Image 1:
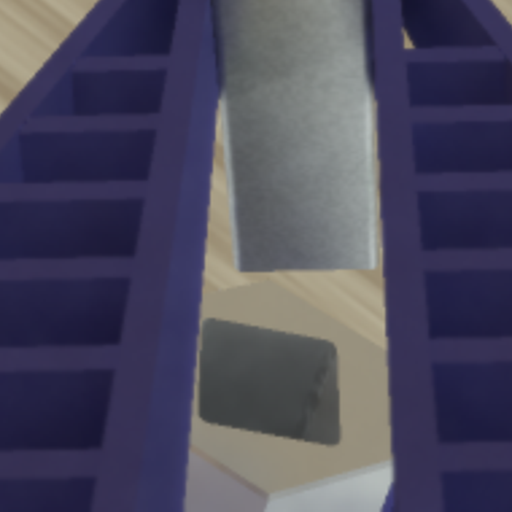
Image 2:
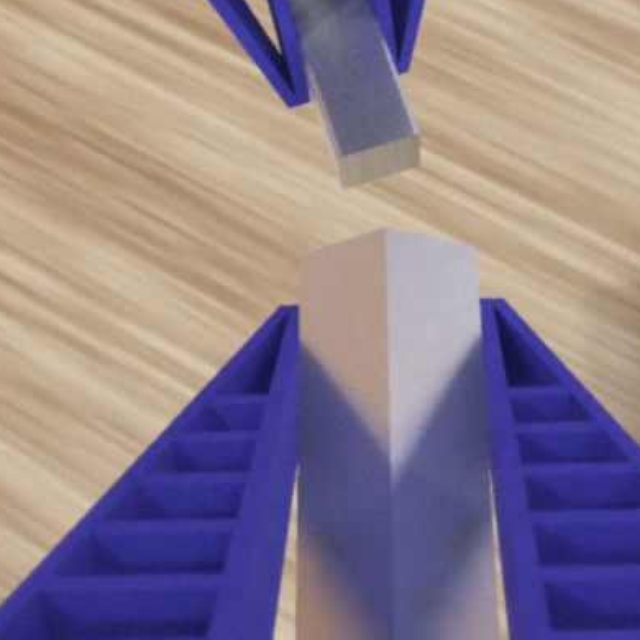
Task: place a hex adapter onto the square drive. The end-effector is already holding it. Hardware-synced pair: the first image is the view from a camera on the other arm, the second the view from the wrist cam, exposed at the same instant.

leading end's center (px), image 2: (389, 268)
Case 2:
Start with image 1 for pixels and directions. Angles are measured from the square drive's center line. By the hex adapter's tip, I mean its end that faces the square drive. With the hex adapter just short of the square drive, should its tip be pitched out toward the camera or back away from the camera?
Out toward the camera
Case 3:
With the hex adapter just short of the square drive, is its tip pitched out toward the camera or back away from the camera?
Back away from the camera
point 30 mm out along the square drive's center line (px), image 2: (470, 417)
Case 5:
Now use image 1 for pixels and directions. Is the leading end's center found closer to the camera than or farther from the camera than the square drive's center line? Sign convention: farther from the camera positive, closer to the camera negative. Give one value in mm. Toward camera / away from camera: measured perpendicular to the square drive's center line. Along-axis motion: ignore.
-2.7
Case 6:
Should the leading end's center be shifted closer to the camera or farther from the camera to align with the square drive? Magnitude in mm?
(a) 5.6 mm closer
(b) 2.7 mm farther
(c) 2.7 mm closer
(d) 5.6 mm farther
b
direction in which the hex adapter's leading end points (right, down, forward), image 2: [-0.01, -0.88, 0.48]
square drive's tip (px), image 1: (306, 215)
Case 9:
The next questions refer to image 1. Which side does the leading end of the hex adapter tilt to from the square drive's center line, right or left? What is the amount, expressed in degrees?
17° right
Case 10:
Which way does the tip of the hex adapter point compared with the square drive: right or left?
Right
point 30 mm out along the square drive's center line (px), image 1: (322, 496)
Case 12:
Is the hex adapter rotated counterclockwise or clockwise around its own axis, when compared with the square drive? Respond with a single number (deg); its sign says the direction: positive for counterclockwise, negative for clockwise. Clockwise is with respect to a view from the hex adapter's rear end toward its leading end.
0
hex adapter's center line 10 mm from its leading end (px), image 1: (235, 482)
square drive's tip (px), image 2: (380, 162)
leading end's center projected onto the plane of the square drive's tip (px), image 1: (259, 249)
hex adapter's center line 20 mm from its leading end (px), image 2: (394, 454)
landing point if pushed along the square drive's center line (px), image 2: (352, 160)
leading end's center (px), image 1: (269, 380)
